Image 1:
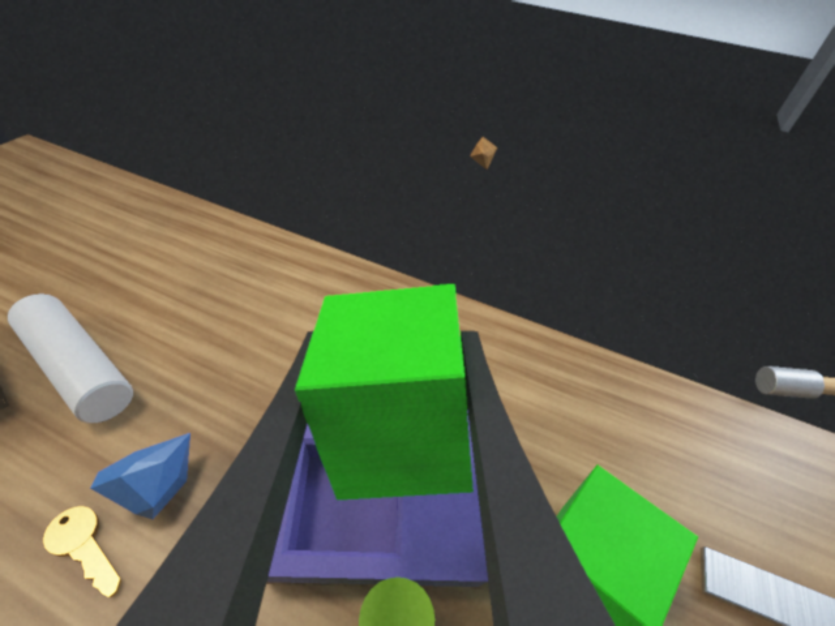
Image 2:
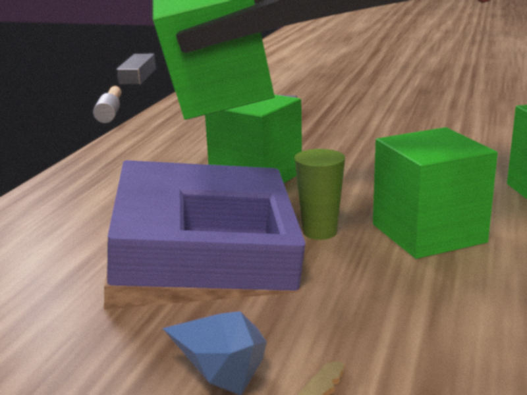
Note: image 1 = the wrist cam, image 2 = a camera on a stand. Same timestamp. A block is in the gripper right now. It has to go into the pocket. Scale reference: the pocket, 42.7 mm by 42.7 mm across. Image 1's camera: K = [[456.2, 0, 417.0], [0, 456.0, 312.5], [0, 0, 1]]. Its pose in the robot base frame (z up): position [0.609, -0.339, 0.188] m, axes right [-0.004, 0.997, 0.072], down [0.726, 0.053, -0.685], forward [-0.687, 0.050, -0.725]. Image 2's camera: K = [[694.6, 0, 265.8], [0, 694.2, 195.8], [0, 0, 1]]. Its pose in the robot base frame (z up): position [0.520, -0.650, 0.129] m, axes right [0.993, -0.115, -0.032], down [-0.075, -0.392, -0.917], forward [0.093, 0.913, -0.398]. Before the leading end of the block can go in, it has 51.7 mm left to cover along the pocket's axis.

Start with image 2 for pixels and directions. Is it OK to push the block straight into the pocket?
No. Swing the block's tail end 17.3° right and 13.0° farther from the camera, pivoting on its leading end. Shift the block 6.7 mm right and 21.6 mm closer to the camera. Then guide it straight in.
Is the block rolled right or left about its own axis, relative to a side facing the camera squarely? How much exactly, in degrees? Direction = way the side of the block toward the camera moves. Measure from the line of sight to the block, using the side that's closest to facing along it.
1.4° left
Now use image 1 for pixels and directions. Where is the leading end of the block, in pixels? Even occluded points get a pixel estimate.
(406, 441)
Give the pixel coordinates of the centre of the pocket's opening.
(347, 494)
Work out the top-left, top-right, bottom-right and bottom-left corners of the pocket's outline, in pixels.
(304, 442), (400, 446), (396, 552), (286, 549)
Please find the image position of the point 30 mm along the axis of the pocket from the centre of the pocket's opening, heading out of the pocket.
(343, 472)
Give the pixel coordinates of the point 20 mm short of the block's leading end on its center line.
(398, 400)
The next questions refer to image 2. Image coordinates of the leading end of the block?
(225, 89)
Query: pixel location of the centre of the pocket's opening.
(230, 210)
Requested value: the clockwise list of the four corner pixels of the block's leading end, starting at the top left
(182, 81), (261, 62), (273, 98), (185, 119)
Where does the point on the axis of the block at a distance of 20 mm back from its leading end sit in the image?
(215, 50)
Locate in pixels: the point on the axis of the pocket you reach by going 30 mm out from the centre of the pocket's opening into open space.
(235, 149)
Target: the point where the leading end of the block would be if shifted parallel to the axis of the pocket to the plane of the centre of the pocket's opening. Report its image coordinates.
(217, 191)
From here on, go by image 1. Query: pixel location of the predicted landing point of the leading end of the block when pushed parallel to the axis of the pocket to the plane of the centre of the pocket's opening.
(400, 484)
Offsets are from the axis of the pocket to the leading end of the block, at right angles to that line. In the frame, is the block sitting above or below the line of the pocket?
Above
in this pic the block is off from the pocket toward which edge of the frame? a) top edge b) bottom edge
a
